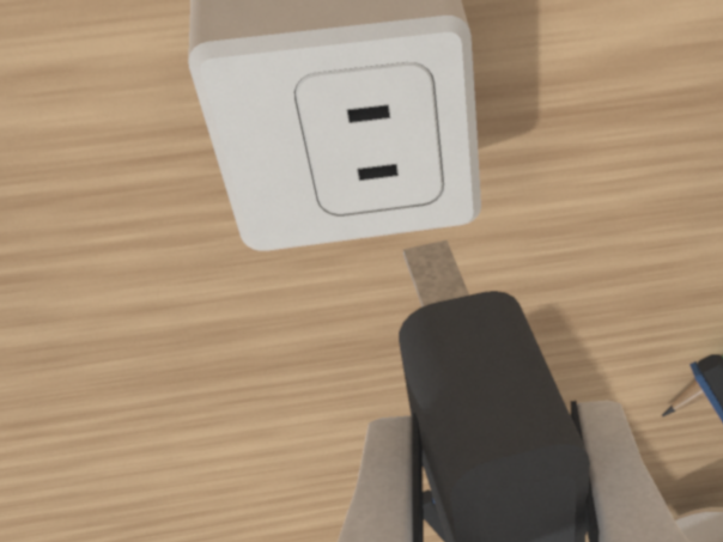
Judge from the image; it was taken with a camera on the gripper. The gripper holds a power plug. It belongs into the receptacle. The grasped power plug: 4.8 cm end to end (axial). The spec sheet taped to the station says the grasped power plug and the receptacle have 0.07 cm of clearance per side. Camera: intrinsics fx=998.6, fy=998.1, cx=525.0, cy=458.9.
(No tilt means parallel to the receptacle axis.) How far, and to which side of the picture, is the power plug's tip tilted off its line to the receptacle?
6.7° to the left
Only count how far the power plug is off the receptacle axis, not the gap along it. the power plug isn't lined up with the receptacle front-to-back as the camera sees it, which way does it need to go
back, away from the camera
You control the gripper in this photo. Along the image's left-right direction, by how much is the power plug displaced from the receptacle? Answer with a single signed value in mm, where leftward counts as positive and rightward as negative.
-5.1 mm
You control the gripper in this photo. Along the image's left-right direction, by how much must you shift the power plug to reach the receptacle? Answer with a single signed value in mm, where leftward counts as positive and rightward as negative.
+5.1 mm
